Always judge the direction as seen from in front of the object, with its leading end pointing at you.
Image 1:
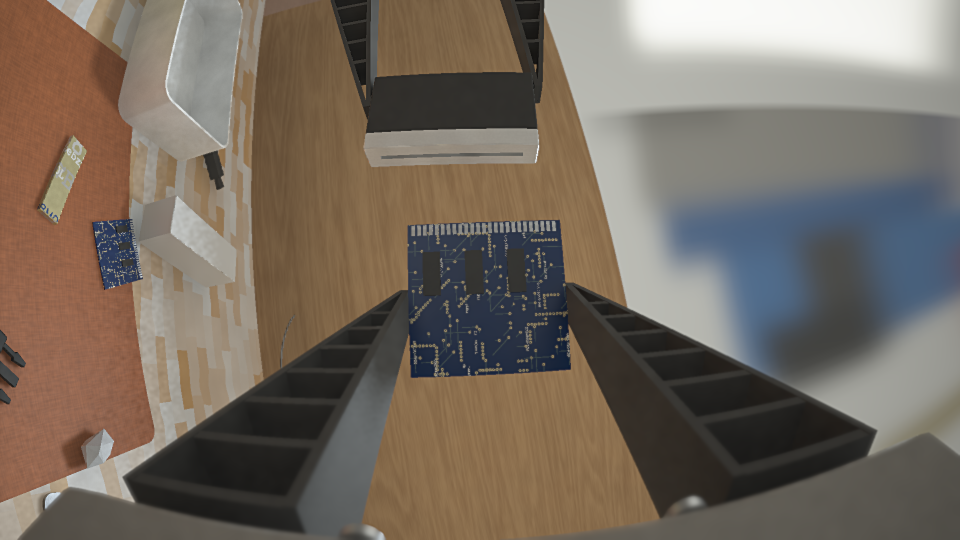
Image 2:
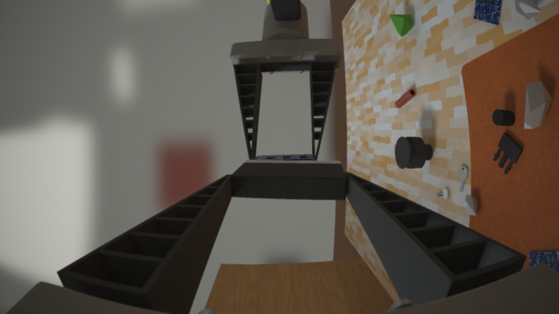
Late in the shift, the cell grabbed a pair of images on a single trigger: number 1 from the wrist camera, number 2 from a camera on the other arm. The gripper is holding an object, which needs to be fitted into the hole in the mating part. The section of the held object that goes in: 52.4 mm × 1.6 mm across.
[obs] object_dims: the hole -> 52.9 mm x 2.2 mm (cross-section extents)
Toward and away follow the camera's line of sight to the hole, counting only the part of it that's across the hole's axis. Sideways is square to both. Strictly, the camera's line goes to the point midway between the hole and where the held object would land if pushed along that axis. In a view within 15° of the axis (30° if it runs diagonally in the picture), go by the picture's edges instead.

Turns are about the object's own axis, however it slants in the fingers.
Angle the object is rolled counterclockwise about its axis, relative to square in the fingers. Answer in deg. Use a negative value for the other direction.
1.1

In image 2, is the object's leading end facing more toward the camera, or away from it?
toward

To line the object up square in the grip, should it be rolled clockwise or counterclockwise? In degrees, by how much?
clockwise, 1.1°
